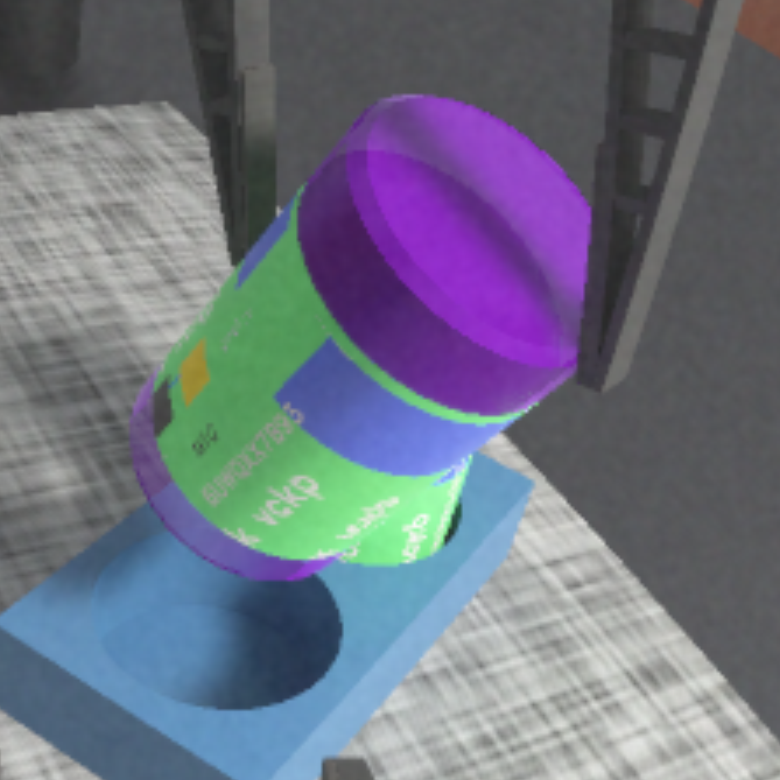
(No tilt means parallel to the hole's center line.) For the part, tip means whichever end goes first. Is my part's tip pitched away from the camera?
Yes.

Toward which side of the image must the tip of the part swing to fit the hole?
Right

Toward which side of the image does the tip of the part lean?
Left
